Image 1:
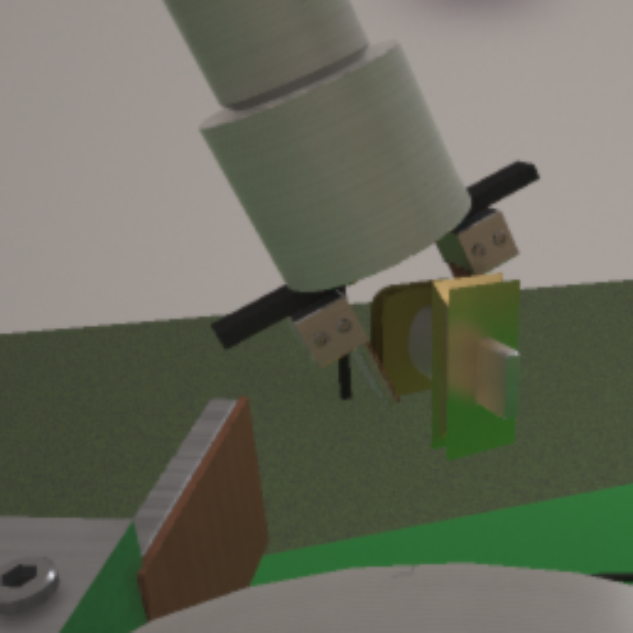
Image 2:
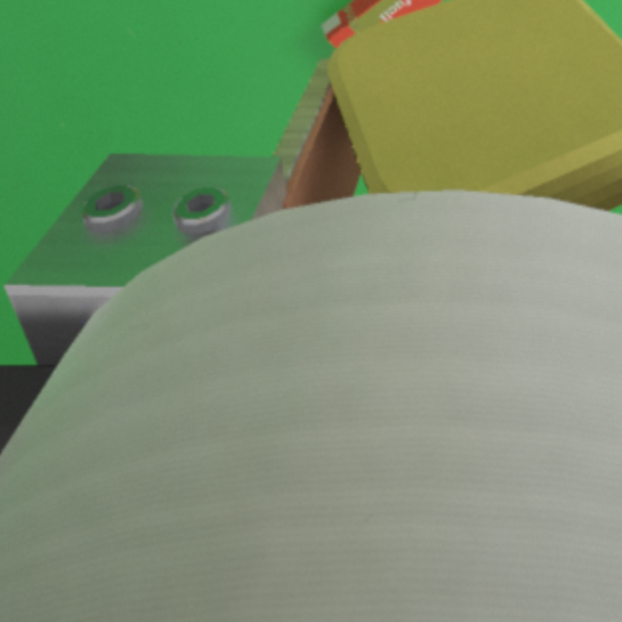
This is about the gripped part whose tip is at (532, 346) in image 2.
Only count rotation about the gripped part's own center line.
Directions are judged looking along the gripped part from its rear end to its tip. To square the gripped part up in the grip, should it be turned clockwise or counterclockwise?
Clockwise
